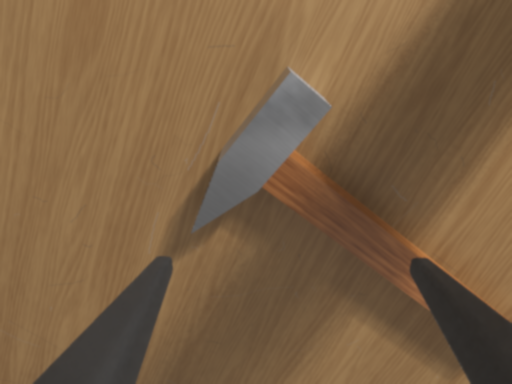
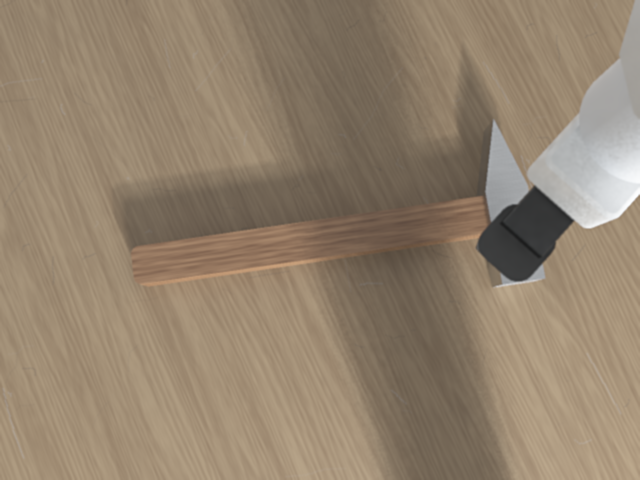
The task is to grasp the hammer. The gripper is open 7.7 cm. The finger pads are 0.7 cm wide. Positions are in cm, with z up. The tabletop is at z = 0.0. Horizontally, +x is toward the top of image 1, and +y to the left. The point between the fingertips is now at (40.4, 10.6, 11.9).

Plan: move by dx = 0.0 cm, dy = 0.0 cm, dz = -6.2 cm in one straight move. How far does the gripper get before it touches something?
All the way

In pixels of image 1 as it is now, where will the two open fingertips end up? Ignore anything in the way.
(201, 186) and (361, 187)

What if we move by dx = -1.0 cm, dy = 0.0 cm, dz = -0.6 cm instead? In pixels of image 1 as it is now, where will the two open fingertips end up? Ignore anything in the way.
(179, 275) and (398, 276)

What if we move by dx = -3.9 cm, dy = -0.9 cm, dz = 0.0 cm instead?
(205, 351) and (414, 352)

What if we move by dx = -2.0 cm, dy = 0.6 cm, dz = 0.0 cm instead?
(160, 311) and (381, 313)
